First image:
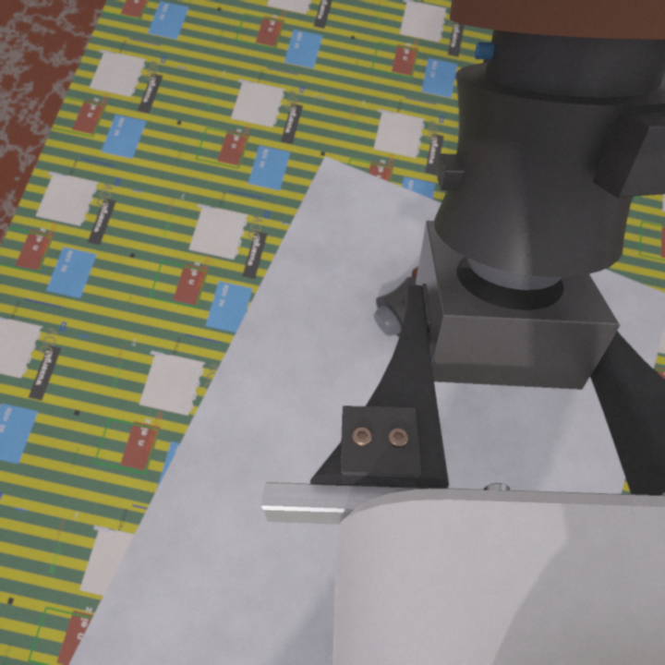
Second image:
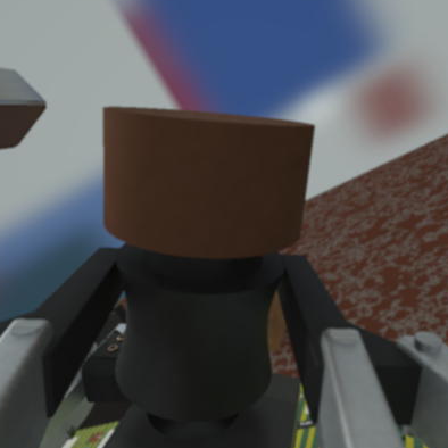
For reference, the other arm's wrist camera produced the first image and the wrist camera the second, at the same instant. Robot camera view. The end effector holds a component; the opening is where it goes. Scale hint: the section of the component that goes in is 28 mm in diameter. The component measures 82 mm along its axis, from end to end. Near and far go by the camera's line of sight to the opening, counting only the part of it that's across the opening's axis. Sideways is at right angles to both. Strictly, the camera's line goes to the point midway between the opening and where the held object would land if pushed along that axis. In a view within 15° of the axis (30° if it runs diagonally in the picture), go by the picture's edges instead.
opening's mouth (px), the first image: (509, 277)
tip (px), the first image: (513, 265)
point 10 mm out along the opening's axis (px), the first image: (519, 245)
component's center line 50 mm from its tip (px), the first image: (577, 46)
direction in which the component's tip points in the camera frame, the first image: [0.00, 0.77, 0.64]
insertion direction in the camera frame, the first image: [-0.02, 0.73, 0.69]
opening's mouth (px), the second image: (194, 402)
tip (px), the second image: (193, 391)
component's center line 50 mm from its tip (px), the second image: (203, 235)
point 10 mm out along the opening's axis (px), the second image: (194, 374)
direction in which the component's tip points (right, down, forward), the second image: [-0.08, 0.96, 0.25]
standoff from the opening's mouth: 4 mm
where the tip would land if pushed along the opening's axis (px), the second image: (193, 402)
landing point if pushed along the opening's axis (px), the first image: (509, 277)
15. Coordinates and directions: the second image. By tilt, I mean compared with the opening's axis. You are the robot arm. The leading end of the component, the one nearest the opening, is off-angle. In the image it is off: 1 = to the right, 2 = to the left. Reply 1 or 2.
2
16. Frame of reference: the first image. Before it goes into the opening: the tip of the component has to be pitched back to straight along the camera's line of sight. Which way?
Away from the lens
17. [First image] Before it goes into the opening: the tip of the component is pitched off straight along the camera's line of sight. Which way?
Toward the lens
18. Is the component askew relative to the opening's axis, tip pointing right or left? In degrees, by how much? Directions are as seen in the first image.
right, 2.2°
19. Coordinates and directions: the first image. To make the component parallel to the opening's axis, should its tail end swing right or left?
right
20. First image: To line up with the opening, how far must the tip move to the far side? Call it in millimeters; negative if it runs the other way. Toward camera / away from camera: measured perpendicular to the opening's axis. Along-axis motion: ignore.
0
